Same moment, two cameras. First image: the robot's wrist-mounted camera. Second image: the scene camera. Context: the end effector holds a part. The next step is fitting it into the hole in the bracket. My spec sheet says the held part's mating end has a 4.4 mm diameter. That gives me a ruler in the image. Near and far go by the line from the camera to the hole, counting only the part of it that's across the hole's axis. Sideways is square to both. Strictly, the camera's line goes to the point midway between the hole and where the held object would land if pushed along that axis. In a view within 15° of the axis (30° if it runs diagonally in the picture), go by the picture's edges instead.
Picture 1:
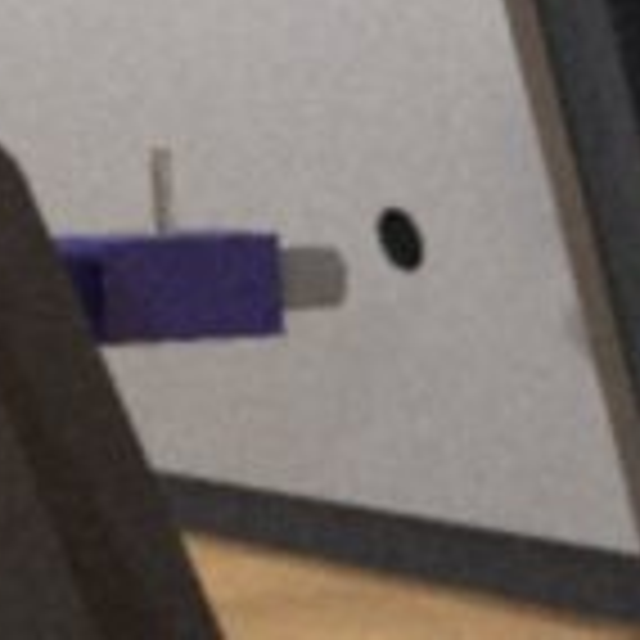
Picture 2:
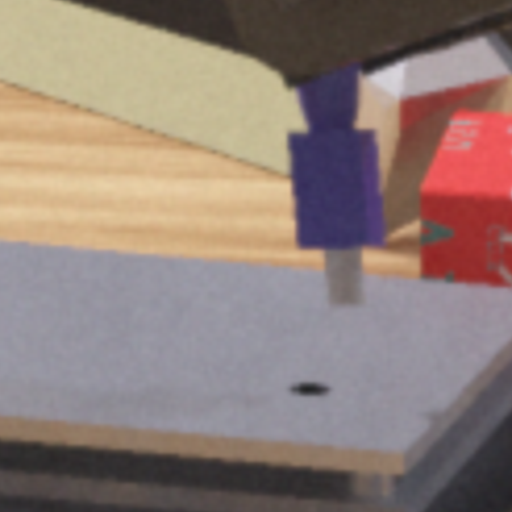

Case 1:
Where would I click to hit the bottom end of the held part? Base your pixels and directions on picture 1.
(331, 276)

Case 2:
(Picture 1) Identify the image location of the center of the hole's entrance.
(400, 239)

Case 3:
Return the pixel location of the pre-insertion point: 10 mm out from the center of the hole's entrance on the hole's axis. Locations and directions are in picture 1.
(300, 273)

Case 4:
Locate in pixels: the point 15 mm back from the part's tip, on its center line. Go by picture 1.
(147, 286)

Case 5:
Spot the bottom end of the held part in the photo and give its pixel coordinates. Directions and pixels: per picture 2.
(347, 305)

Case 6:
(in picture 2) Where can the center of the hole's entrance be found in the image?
(309, 389)

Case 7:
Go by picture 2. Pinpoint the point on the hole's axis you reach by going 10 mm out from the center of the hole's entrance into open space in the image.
(308, 308)

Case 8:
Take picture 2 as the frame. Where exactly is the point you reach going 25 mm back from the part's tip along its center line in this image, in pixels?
(328, 92)

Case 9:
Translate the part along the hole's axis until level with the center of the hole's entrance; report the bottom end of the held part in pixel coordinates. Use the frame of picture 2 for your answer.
(348, 392)

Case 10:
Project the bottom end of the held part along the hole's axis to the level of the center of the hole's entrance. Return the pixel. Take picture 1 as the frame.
(442, 239)

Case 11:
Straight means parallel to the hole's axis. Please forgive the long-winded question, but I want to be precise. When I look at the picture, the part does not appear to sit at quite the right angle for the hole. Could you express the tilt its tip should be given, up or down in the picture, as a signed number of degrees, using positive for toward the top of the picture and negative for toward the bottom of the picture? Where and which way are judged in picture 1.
+13°

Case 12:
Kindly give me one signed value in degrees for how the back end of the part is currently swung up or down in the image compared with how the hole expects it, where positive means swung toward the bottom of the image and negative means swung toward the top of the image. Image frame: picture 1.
-13°

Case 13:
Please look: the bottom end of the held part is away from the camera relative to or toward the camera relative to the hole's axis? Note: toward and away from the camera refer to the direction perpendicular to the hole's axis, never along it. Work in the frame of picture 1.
Toward

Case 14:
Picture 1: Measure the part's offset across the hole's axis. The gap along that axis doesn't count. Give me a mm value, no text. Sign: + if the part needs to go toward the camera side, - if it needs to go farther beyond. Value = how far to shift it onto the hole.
-5

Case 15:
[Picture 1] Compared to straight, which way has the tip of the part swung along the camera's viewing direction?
Toward the camera

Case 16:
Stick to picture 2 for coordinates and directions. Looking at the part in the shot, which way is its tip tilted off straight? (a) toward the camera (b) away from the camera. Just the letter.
a
